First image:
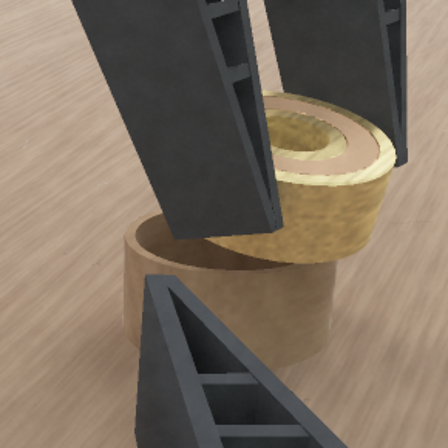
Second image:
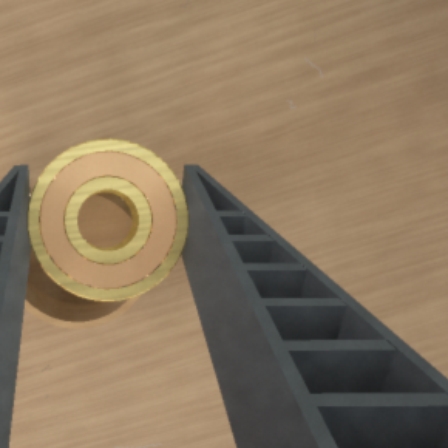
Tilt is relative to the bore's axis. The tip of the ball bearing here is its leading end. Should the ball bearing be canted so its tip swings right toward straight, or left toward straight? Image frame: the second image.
Right

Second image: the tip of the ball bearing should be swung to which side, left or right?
right

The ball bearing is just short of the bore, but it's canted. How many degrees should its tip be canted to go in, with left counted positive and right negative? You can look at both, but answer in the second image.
-2.1°

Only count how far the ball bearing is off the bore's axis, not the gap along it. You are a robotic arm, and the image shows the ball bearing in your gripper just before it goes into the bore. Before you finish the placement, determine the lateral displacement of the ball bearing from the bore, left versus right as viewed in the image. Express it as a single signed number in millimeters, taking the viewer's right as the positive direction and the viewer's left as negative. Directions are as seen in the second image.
+6 mm

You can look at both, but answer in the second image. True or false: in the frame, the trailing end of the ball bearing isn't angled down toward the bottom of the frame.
True

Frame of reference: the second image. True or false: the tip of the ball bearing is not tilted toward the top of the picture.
True

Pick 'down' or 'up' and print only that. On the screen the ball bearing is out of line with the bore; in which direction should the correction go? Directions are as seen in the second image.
down
